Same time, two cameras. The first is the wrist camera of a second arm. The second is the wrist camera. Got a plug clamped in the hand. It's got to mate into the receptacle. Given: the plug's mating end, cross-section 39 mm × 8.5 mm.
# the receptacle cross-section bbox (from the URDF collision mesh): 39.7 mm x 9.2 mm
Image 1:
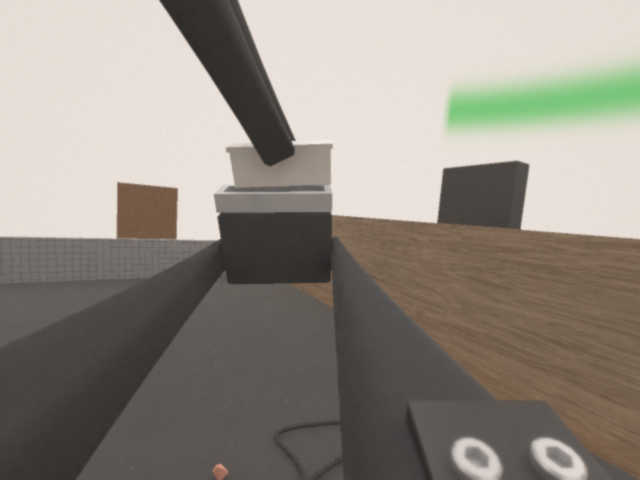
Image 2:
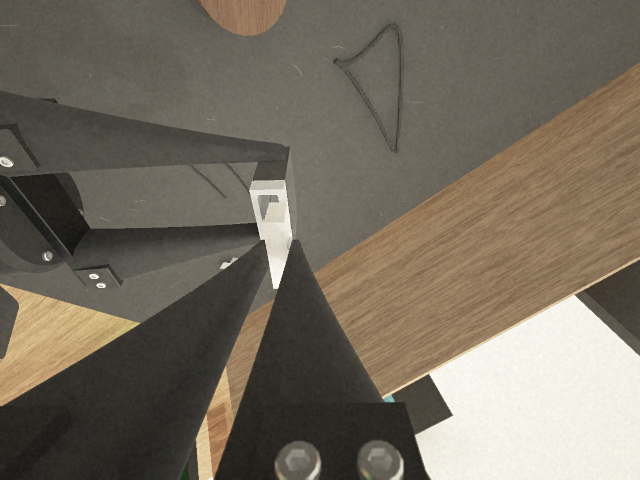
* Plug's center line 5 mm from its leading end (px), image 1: [283, 171]
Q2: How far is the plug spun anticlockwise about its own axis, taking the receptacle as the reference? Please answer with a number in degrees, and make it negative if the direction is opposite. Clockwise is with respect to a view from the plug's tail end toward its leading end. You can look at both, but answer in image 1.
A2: -1
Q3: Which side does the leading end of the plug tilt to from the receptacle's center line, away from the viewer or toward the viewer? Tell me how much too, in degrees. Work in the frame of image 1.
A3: Away, 1°
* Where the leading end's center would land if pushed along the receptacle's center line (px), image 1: [284, 186]
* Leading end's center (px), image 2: [282, 235]
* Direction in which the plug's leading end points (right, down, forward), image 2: [0.02, -0.66, 0.75]
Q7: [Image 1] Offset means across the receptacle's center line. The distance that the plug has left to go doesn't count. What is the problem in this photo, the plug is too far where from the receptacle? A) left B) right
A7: B
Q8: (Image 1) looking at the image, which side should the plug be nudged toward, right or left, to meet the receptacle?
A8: left
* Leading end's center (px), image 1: [284, 183]
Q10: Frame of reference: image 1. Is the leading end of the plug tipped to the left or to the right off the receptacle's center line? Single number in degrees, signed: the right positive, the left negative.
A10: 2
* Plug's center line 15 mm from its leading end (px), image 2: [278, 257]
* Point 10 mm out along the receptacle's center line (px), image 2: [271, 243]
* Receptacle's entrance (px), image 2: [273, 229]
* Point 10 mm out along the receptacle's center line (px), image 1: [273, 163]
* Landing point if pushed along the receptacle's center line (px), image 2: [282, 234]
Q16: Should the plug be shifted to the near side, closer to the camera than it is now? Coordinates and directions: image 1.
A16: Yes
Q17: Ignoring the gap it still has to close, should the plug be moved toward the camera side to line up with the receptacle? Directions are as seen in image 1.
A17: Yes
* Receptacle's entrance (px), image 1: [275, 188]
